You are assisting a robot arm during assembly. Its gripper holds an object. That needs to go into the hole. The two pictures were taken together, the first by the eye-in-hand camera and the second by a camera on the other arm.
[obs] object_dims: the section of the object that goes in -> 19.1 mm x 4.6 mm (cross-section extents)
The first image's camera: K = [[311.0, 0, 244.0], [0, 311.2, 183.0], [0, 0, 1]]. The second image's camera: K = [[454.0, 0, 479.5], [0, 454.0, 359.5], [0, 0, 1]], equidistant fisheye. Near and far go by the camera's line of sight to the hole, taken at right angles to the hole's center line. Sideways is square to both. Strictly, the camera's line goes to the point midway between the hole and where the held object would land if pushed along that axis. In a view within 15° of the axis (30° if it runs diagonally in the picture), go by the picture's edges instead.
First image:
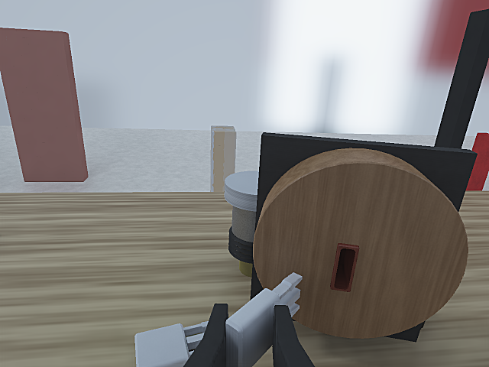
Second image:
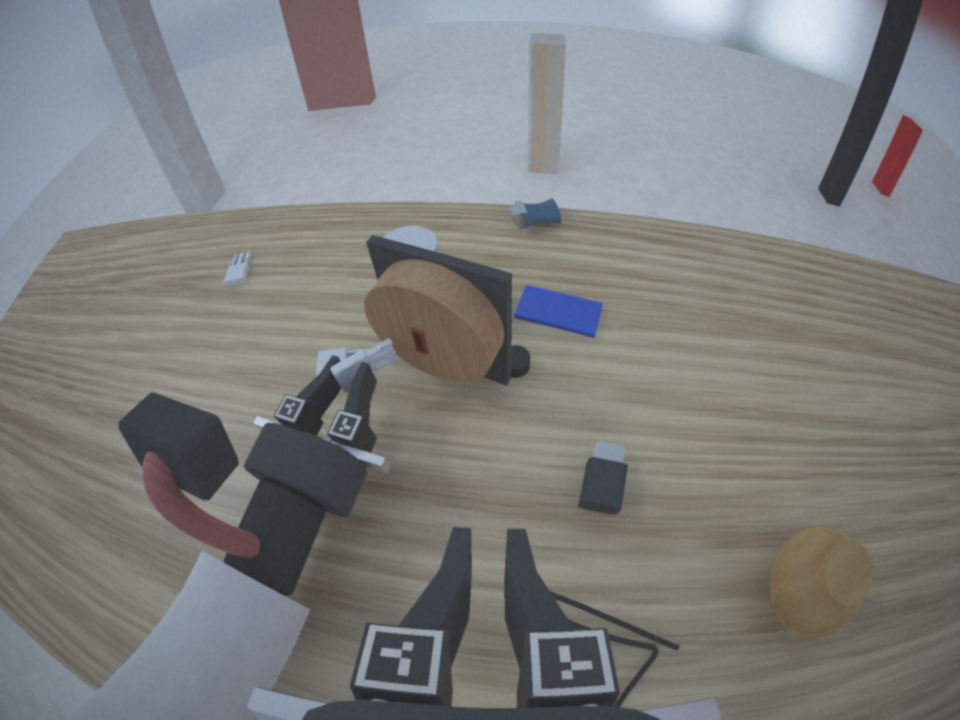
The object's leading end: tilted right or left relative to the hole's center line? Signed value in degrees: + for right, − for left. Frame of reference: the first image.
+29
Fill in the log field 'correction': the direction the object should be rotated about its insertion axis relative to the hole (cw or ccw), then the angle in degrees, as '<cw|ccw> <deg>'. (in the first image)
cw 2
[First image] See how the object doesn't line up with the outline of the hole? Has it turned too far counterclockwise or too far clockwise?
counterclockwise
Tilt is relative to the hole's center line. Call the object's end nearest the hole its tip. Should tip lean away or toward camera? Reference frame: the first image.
toward
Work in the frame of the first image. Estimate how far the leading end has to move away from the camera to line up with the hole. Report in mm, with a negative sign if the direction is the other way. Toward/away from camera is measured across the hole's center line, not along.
-8.1
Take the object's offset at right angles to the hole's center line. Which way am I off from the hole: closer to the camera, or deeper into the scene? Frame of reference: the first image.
Deeper into the scene.
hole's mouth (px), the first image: (344, 269)
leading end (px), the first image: (296, 290)
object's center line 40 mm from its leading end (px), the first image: (236, 347)
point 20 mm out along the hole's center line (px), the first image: (350, 301)
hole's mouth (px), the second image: (418, 342)
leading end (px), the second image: (393, 348)
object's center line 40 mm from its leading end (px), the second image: (340, 379)
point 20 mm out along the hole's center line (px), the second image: (402, 367)
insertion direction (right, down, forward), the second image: [0.43, -0.76, 0.49]
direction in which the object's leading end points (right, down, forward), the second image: [0.82, -0.49, 0.29]
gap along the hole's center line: 3.8 mm
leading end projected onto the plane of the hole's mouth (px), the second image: (396, 344)
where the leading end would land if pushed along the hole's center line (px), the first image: (296, 285)
